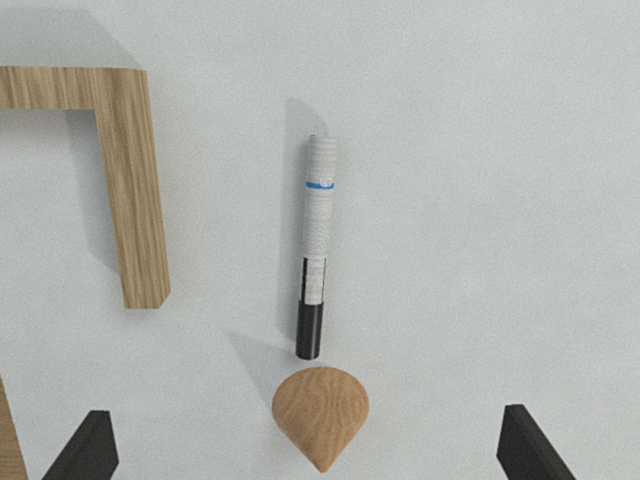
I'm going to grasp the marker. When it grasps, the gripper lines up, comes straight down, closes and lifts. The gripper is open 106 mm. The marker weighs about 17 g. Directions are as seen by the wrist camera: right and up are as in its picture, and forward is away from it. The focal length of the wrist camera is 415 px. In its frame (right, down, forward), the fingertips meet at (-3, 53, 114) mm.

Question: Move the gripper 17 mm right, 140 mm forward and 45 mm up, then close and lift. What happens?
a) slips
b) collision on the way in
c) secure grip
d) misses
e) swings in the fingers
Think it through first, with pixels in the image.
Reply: Open fingertips: (255, 253) and (428, 253)
Their height above the table: 7 mm
Way in: clear.
The fingers overlap it by 9 mm from their tips.
Width at the pads: 15 mm
Once gripped, the pads press on it head-on.
Weight: about 17 g
Center of mass: (314, 254), 1 mm horizontally from the middle of where it's gripped
The pads can hold that.
Answer: c

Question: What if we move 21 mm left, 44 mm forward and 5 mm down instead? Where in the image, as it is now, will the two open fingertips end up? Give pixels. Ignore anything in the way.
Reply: (115, 395) and (395, 392)

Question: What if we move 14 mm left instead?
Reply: (62, 436) and (448, 430)
